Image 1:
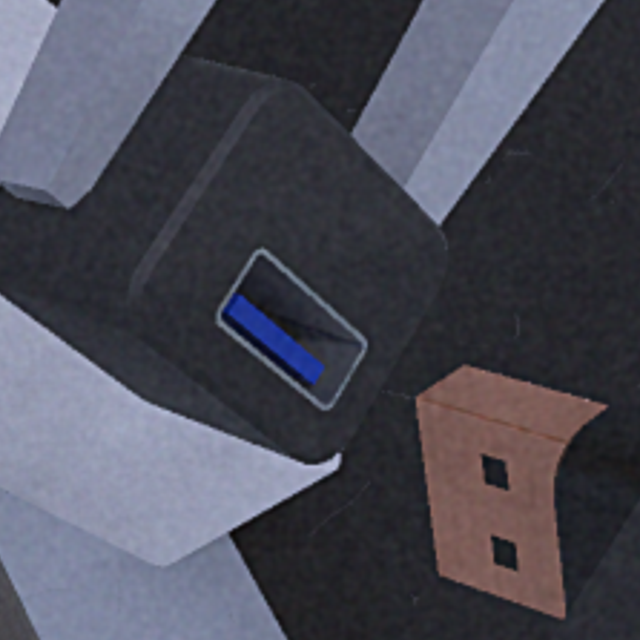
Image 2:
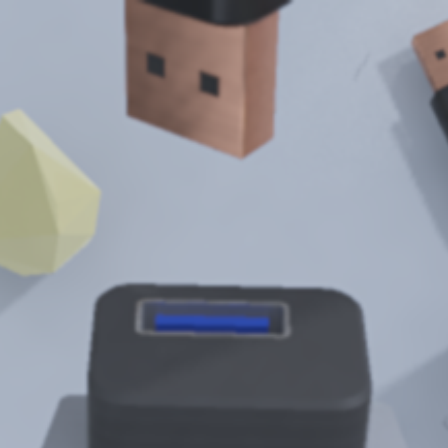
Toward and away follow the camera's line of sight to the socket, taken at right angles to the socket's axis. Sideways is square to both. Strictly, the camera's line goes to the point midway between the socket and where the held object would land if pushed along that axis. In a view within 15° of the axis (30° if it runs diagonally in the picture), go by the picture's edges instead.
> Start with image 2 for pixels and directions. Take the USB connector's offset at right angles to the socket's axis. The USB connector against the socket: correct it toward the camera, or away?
toward the camera
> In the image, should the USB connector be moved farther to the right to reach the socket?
Yes
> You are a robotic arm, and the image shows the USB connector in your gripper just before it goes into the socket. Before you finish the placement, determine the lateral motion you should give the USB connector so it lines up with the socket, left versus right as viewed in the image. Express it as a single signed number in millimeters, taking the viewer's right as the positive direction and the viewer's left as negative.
+2 mm
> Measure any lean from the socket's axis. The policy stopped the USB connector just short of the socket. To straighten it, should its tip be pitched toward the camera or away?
Its tip should be pitched toward the camera.
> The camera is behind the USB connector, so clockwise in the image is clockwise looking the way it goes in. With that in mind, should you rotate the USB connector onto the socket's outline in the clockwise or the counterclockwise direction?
Rotate it in the counterclockwise direction.
